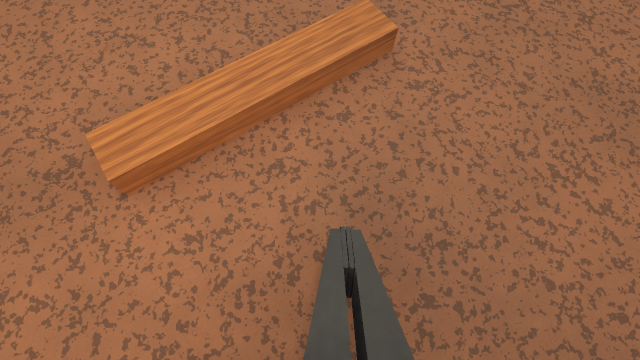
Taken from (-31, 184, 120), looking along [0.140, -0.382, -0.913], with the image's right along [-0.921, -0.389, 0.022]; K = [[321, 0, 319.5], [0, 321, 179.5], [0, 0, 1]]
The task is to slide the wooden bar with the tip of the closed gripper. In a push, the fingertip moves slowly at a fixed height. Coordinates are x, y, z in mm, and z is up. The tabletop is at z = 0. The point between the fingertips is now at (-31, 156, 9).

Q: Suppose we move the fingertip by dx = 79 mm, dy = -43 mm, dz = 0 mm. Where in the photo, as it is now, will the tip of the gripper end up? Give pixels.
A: (210, 80)

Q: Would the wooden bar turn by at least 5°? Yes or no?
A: Yes

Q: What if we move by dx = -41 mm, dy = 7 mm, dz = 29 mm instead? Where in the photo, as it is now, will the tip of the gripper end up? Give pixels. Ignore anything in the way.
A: (503, 305)

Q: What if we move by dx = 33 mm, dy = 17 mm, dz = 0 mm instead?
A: (236, 249)

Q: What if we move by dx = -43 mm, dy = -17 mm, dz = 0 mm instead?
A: (477, 244)

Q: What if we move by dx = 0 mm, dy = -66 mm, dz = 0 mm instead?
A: (399, 100)
